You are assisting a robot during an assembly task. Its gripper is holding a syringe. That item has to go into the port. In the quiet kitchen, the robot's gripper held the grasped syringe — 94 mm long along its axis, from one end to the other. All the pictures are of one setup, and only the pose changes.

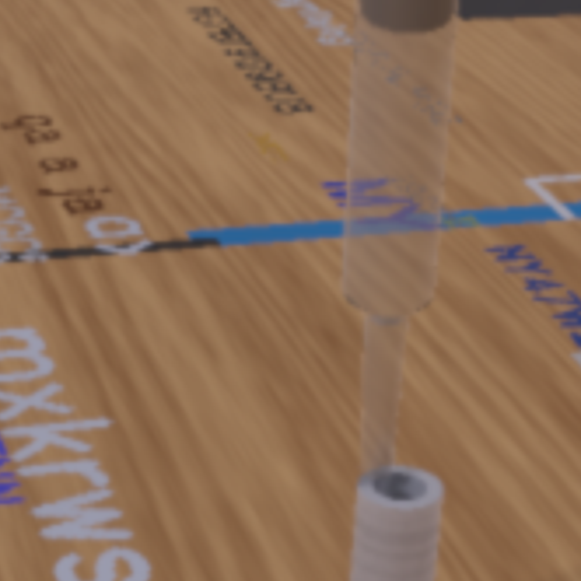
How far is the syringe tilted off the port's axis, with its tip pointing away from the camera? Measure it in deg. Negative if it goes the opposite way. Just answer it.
13

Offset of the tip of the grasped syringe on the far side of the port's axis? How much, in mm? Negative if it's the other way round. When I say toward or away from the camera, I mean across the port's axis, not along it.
2.0

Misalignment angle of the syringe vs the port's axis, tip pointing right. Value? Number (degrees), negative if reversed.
0

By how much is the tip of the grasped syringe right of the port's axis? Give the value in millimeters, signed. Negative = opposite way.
-2.7

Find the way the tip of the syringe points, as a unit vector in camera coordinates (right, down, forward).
[-0.05, 0.80, 0.60]

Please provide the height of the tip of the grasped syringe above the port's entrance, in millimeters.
0.8

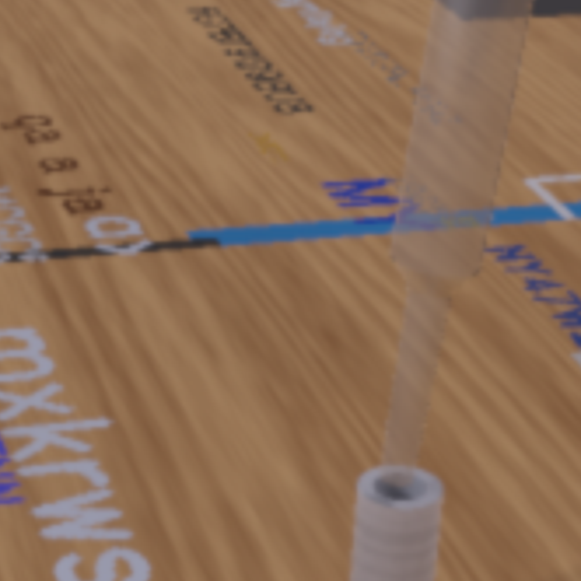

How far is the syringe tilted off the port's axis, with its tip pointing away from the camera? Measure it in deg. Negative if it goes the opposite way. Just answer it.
-4

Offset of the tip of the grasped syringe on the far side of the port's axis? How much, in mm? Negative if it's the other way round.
-3.6

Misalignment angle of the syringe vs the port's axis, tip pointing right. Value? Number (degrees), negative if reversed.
-5

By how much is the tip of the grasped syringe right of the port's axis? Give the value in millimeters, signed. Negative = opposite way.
-0.5

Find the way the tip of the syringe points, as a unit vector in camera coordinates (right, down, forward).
[-0.16, 0.93, 0.33]

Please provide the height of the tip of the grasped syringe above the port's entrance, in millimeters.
3.0

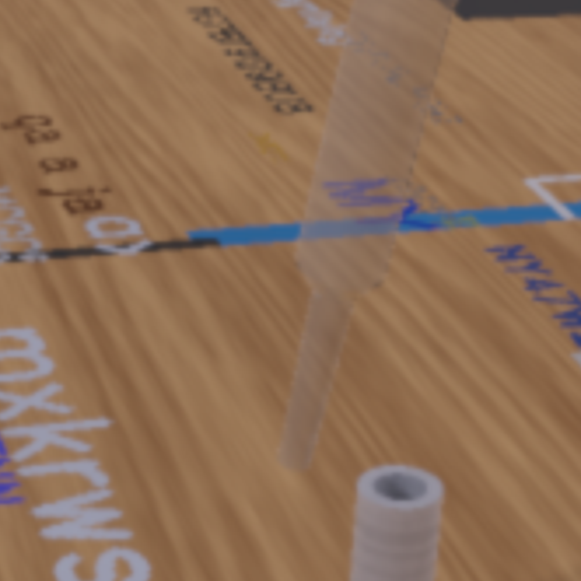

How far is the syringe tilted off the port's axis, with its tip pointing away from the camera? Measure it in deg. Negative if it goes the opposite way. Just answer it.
6

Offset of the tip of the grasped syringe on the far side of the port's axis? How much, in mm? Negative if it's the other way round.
0.5

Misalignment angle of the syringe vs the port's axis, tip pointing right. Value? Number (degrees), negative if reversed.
-8

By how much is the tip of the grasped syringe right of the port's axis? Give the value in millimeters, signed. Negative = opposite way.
-11.2

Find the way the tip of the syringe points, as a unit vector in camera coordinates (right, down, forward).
[-0.21, 0.85, 0.48]

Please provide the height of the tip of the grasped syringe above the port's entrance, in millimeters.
1.9

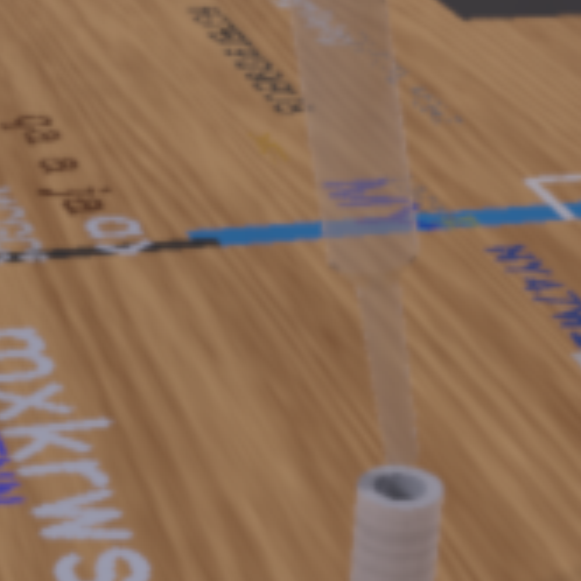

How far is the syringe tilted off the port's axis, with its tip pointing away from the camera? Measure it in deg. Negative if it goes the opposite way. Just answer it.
3

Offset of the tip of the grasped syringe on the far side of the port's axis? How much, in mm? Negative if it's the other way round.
1.3

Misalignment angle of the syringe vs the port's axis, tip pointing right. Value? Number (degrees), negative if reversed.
11

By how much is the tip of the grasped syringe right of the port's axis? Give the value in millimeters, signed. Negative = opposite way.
-0.1

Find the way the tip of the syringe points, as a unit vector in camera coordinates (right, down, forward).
[0.13, 0.89, 0.43]

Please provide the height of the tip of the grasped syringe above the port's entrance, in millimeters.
2.7

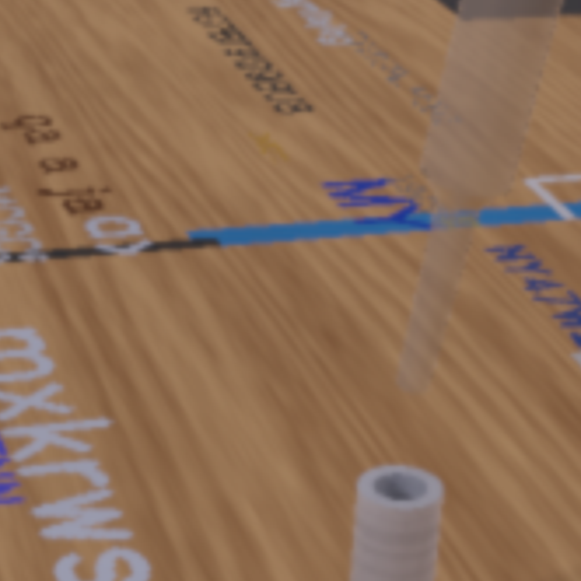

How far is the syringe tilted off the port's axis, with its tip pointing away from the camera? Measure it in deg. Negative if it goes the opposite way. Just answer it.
3

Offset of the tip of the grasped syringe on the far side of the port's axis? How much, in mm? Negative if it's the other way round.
0.1

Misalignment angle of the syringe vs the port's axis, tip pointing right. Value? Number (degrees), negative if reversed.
-8

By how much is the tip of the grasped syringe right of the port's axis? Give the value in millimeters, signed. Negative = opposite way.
0.3

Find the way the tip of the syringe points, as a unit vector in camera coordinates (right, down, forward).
[-0.21, 0.88, 0.43]

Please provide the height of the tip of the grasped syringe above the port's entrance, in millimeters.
11.8

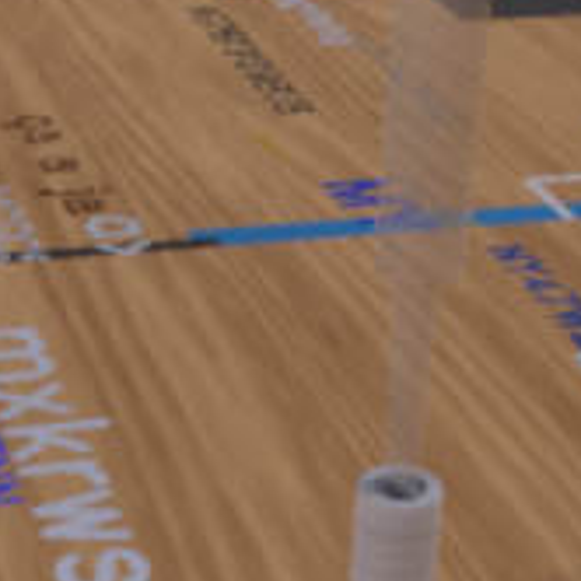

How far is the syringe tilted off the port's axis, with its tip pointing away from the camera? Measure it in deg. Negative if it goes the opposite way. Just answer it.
0

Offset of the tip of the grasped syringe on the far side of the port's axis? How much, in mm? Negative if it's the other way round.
0.0

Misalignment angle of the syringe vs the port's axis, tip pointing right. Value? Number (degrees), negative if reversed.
0

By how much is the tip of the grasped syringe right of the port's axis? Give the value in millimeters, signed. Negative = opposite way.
0.0

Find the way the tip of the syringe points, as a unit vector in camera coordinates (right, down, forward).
[-0.07, 0.92, 0.39]

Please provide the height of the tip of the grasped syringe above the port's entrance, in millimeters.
1.2

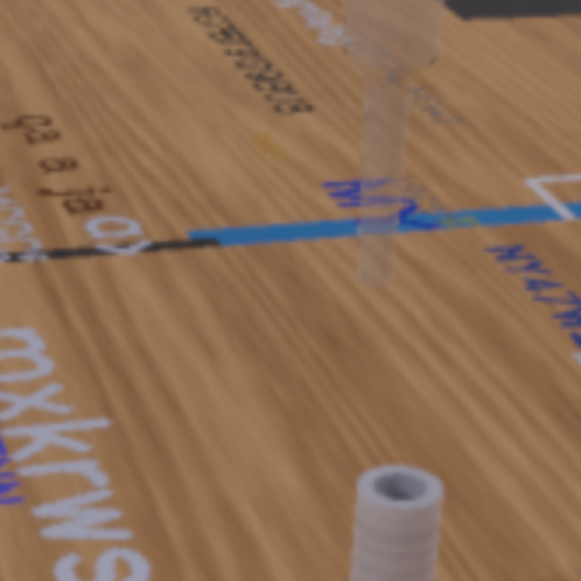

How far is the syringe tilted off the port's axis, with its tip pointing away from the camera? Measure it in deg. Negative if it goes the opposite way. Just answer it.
2

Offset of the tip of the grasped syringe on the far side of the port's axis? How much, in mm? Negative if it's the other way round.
-1.5

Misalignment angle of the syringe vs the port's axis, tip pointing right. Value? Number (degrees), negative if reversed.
0

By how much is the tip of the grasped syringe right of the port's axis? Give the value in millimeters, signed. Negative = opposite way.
-4.2

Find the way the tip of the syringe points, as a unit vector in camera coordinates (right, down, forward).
[-0.06, 0.90, 0.43]

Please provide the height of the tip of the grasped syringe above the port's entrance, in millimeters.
23.8
